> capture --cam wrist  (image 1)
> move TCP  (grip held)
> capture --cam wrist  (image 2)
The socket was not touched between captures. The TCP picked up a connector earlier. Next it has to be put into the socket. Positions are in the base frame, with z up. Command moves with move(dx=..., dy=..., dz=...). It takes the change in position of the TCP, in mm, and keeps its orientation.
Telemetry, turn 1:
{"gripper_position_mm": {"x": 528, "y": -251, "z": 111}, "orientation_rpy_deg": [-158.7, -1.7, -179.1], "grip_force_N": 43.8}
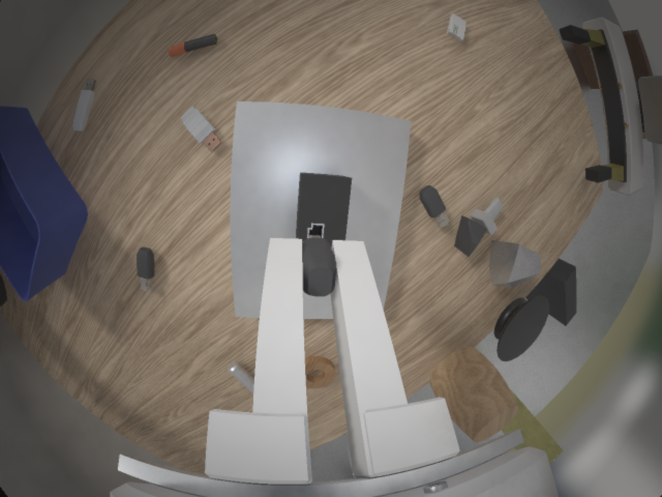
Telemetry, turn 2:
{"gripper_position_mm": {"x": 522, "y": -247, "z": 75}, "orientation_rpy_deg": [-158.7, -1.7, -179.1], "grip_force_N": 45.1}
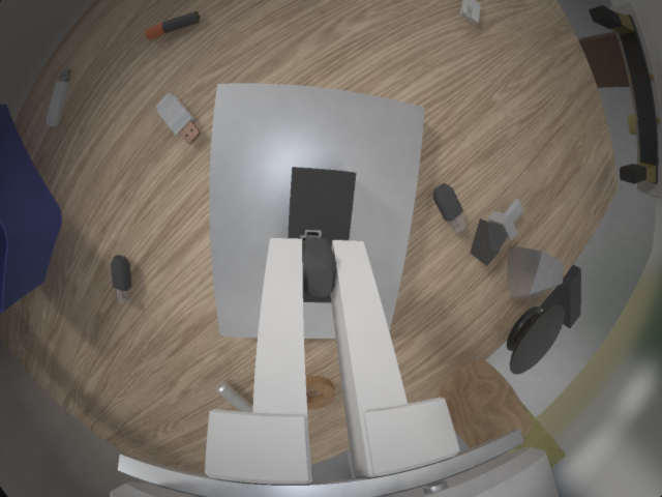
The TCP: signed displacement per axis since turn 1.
{"x": -6, "y": 4, "z": -36}

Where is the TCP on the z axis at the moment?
75
